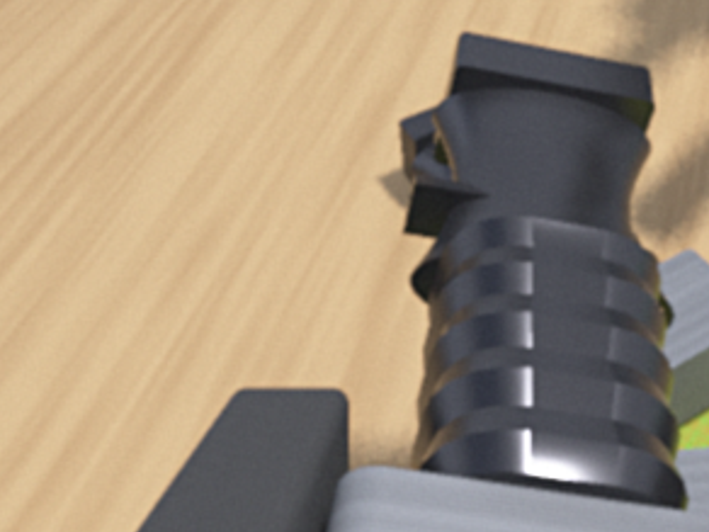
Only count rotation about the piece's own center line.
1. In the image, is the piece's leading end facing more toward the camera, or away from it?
away

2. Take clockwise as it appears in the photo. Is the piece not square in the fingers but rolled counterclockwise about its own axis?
no
